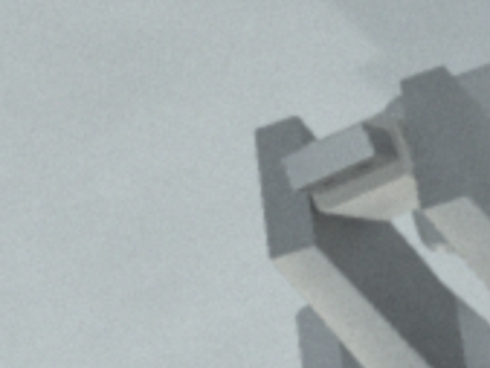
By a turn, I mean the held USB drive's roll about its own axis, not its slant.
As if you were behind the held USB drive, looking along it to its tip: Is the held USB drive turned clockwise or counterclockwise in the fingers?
Clockwise

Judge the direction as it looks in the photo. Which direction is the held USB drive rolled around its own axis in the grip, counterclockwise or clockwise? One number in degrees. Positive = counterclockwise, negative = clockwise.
6
